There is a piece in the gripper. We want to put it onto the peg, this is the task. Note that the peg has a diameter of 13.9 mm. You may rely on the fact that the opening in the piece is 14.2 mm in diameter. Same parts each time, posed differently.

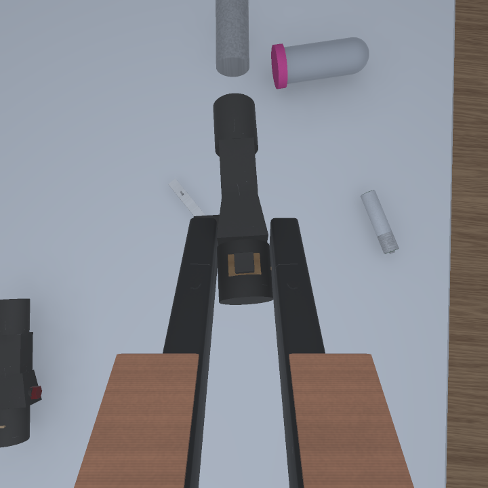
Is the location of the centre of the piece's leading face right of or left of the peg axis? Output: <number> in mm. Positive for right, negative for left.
0.3
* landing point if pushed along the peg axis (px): [233, 83]
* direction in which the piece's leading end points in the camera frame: [-0.06, -0.96, 0.28]

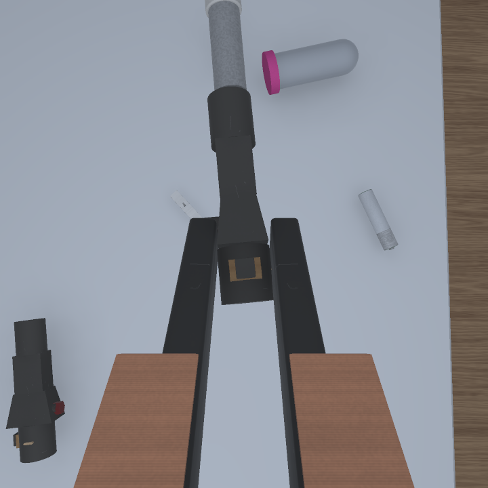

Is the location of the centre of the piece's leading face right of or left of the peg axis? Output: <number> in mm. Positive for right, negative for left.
-0.9
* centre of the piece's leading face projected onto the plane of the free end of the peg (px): [228, 91]
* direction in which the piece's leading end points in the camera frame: [-0.09, -0.98, 0.17]

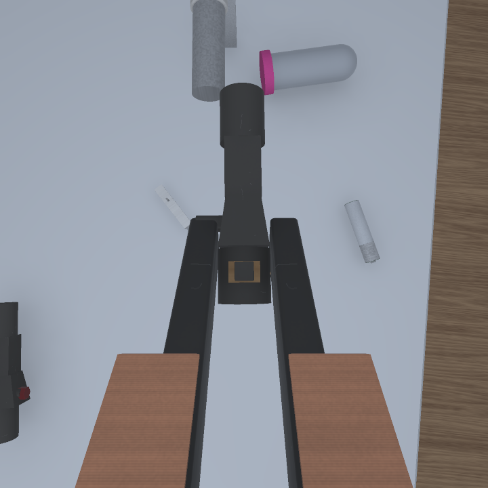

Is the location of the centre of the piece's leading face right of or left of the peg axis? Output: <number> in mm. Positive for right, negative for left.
14.0
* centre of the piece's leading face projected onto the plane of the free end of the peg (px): [241, 92]
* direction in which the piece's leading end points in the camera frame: [-0.01, -0.99, 0.11]

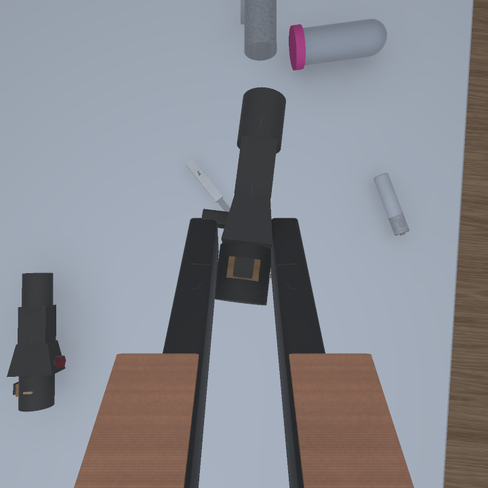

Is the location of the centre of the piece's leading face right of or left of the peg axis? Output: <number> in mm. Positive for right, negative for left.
1.6
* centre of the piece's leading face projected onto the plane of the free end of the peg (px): [264, 54]
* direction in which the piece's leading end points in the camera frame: [0.12, -0.98, 0.18]

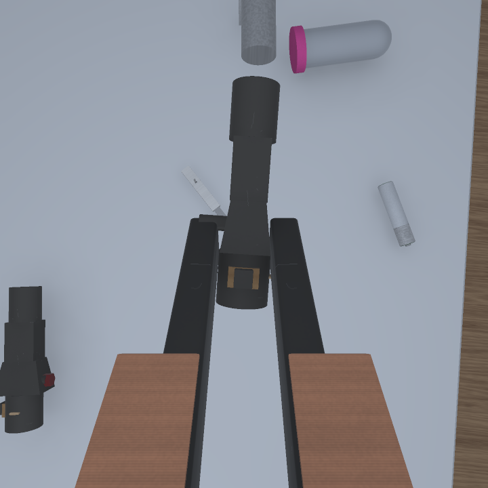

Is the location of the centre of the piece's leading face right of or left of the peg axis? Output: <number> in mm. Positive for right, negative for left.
-0.9
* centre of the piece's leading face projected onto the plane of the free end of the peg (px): [256, 52]
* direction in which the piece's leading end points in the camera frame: [0.07, -0.99, -0.08]

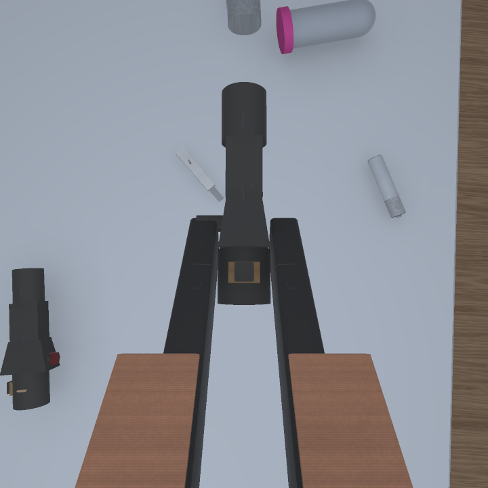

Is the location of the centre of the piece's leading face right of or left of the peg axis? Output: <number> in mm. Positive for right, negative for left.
-1.3
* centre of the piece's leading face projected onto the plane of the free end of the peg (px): [241, 28]
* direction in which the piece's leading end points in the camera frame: [0.00, -1.00, 0.09]

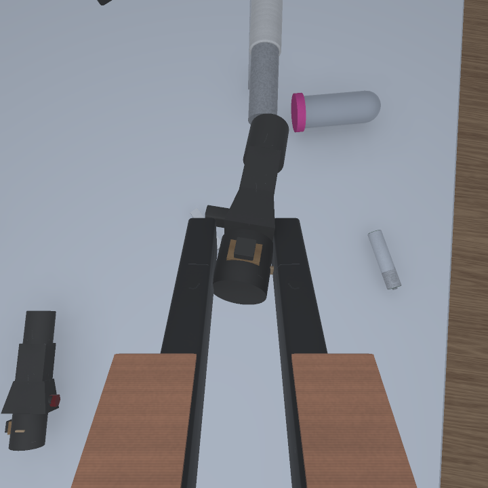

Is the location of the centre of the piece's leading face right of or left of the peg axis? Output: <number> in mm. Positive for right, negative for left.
3.5
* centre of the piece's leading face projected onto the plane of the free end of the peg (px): [269, 121]
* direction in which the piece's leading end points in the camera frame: [0.17, -0.85, 0.50]

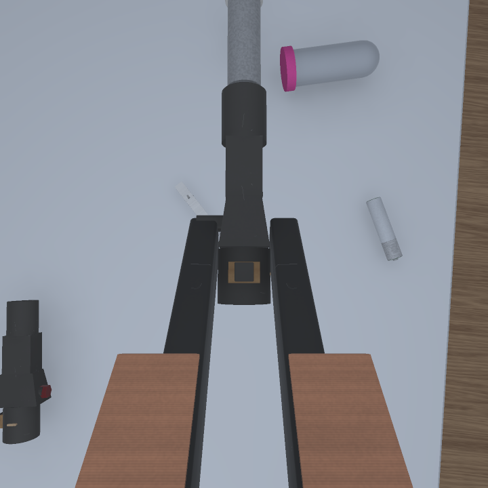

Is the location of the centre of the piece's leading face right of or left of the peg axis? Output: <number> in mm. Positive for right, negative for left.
0.0
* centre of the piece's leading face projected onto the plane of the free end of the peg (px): [244, 88]
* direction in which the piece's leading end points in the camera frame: [0.00, -1.00, 0.09]
